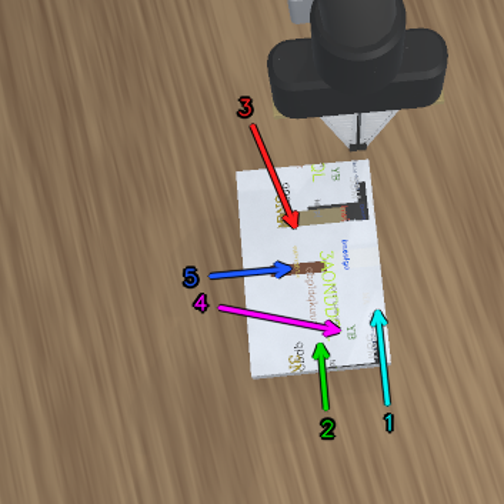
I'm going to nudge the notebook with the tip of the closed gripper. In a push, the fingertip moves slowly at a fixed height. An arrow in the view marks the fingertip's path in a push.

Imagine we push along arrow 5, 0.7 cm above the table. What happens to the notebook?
It slides along with almost no turn.
